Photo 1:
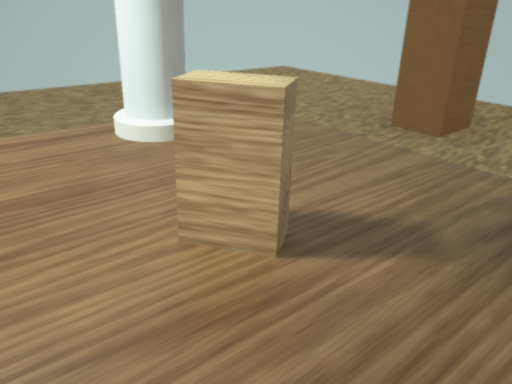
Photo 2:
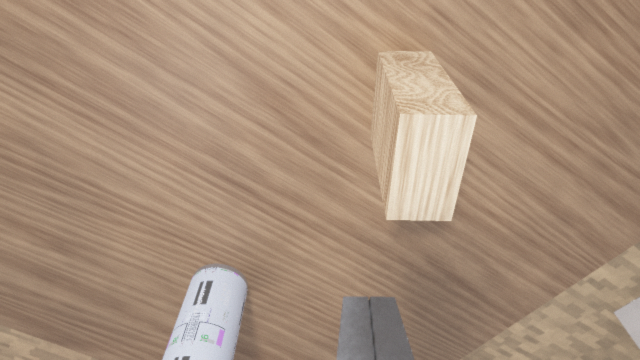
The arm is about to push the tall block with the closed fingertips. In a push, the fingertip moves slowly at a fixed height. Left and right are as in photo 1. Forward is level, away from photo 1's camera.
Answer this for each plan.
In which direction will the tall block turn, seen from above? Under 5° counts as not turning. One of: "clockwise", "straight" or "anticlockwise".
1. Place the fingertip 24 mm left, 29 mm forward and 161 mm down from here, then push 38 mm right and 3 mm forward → straight
